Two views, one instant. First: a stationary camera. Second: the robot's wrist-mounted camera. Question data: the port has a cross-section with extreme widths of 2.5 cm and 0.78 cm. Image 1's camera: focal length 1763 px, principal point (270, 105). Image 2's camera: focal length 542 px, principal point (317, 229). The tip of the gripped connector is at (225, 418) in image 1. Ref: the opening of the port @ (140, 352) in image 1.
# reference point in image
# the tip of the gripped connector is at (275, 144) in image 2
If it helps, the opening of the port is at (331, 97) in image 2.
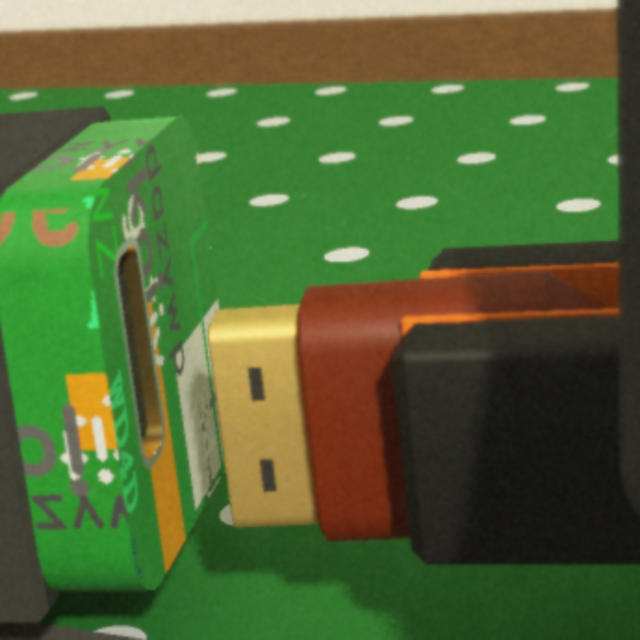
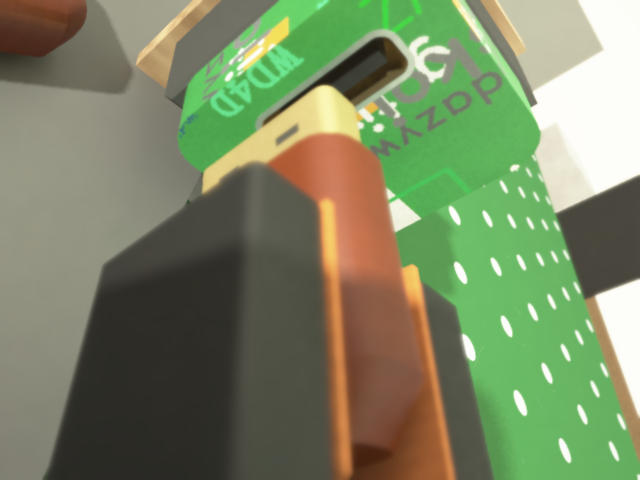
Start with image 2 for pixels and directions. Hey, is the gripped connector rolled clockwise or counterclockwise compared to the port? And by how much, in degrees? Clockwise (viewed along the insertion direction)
0 degrees
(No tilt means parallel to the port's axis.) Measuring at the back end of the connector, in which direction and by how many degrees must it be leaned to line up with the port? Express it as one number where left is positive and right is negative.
+2°
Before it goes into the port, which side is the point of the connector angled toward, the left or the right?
It's angled toward the left.
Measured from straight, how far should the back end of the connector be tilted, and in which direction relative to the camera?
3°, toward the camera
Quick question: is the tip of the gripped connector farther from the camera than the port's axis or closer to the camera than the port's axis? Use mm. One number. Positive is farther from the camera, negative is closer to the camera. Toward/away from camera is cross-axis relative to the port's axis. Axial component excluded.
-0.5
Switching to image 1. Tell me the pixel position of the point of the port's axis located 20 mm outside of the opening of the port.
(307, 346)
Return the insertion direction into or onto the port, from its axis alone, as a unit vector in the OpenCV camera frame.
[-0.97, 0.07, 0.24]
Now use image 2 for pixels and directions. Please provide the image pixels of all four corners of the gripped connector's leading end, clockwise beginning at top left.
(197, 174), (325, 79), (361, 111), (235, 196)
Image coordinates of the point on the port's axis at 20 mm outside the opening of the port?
(339, 192)
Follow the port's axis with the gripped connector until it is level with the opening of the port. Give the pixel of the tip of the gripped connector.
(276, 96)
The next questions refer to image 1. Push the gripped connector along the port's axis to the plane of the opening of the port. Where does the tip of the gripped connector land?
(133, 421)
